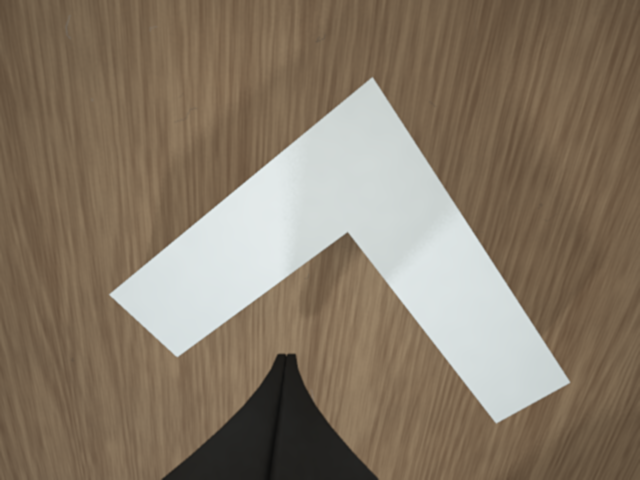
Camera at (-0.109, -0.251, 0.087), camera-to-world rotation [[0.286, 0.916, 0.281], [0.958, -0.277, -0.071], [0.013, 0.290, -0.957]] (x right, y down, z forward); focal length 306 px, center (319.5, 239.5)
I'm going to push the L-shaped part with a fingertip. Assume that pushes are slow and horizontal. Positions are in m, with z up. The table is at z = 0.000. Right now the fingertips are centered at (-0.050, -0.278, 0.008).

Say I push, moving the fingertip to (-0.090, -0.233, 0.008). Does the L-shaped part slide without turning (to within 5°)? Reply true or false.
true
